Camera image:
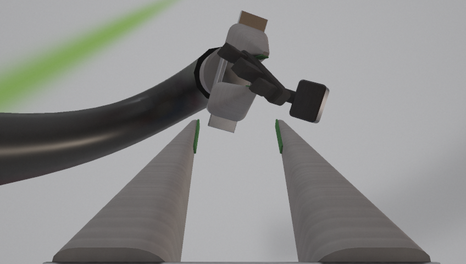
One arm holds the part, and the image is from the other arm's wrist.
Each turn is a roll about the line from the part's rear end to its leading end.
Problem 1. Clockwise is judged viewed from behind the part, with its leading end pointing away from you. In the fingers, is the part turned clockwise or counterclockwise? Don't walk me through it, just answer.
Counterclockwise
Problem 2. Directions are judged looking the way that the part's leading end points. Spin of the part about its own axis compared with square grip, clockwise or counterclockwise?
Counterclockwise
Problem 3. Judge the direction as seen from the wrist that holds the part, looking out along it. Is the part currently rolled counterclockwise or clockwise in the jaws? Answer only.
Counterclockwise
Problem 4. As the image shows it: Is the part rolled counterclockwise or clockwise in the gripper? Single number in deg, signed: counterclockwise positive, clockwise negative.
-29
